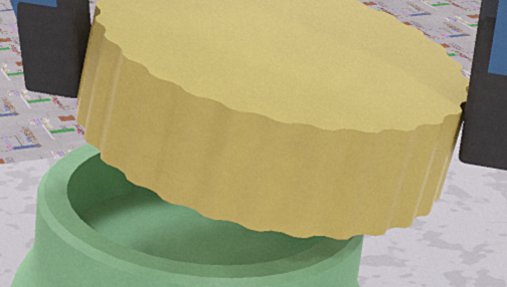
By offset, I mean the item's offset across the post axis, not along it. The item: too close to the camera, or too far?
Too close

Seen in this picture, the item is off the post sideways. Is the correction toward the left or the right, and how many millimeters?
Toward the left, 7.2 mm

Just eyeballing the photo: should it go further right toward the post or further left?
It should go further left.

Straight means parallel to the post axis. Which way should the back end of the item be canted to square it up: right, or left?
It should be canted left.

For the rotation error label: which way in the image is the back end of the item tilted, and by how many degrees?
Right, 7°

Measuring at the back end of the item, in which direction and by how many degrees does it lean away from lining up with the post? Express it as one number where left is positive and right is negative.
-7°
